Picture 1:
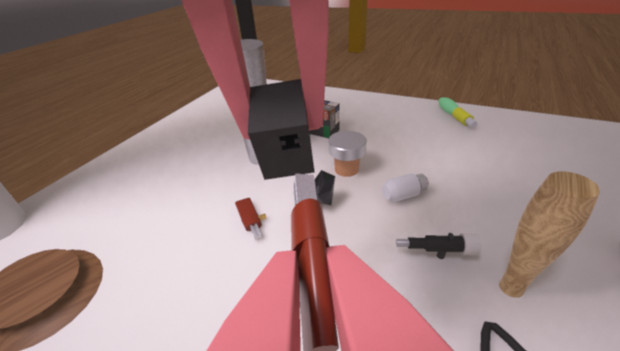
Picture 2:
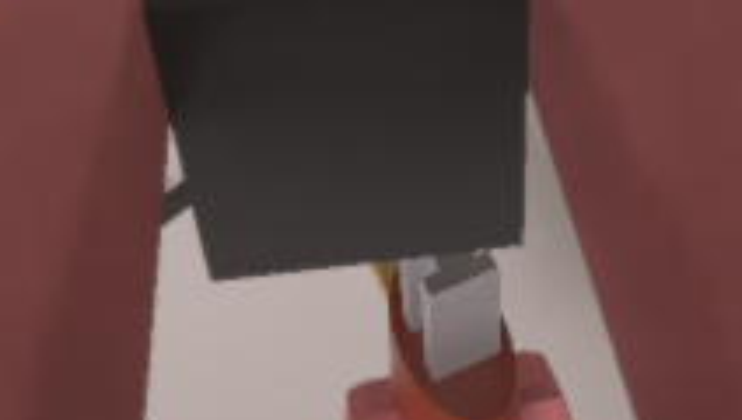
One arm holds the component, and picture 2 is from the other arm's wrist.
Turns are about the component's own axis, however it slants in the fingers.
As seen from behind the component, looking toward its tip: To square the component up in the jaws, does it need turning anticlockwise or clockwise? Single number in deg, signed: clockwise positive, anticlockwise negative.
-13
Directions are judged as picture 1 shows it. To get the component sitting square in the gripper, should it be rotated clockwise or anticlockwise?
Anticlockwise
